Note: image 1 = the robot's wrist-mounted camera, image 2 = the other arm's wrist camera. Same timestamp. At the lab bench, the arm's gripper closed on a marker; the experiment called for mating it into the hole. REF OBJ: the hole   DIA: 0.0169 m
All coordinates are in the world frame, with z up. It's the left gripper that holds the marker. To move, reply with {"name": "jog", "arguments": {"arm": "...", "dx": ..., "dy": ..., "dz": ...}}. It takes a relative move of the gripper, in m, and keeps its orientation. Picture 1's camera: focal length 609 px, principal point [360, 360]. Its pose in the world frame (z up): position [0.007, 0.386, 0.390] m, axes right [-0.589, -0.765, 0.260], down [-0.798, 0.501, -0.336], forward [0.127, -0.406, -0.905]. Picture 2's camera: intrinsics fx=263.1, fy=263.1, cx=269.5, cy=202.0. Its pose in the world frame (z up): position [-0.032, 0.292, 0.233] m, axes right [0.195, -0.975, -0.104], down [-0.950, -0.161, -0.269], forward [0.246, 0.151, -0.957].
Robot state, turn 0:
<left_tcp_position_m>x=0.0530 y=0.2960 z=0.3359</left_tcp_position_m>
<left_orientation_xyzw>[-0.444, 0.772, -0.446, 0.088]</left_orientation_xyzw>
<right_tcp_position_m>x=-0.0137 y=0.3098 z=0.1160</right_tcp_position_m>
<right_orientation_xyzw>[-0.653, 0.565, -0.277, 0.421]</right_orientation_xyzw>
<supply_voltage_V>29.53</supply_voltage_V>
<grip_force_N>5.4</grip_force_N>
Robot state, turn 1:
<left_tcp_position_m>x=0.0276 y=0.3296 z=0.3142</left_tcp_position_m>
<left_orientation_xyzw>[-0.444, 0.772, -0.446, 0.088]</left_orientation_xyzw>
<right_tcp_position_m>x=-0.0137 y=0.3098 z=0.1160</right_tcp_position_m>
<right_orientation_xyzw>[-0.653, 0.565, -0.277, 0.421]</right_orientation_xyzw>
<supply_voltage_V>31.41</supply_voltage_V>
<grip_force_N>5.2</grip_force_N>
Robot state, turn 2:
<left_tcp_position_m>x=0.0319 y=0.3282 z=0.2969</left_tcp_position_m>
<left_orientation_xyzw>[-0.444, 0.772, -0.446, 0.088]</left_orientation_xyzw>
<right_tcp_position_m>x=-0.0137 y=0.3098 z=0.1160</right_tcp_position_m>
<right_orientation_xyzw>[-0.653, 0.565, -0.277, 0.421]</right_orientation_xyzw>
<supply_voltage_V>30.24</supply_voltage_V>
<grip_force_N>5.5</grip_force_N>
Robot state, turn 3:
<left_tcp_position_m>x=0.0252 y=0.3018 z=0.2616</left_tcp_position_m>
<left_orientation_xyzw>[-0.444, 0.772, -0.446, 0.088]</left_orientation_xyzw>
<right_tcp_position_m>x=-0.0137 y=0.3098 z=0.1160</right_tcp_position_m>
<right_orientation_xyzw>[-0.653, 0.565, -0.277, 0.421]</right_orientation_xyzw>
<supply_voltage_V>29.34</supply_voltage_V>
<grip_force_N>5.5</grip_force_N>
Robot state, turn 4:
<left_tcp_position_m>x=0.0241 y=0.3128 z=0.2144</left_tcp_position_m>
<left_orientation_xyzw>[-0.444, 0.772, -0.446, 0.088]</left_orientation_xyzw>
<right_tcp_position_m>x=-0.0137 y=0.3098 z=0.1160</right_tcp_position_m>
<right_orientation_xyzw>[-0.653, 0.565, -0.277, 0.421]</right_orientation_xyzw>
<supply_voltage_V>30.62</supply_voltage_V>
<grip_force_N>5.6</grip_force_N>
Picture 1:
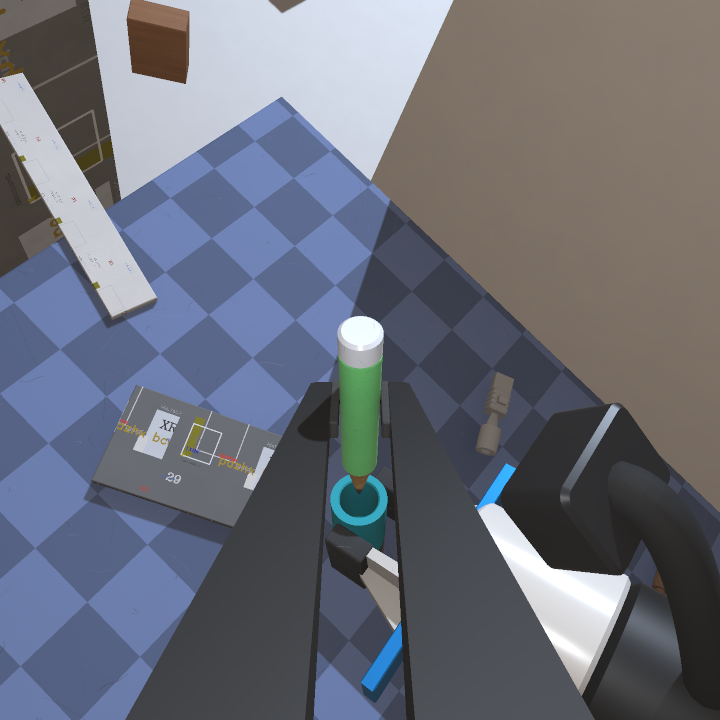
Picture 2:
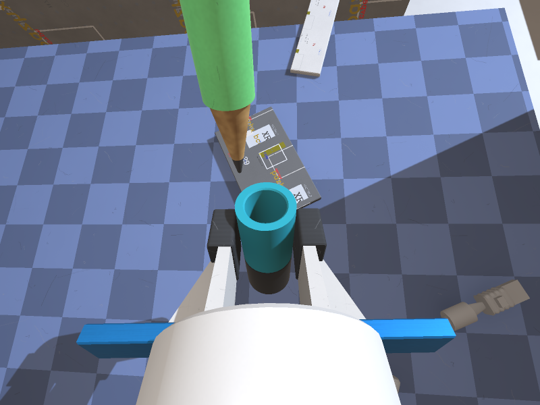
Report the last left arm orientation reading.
[-0.444, 0.772, -0.446, 0.088]
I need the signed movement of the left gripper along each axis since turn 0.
x=-0.0289 y=0.0168 z=-0.1215
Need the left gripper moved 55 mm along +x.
{"name": "jog", "arguments": {"arm": "left", "dx": 0.0550, "dy": 0.0000, "dz": 0.0000}}
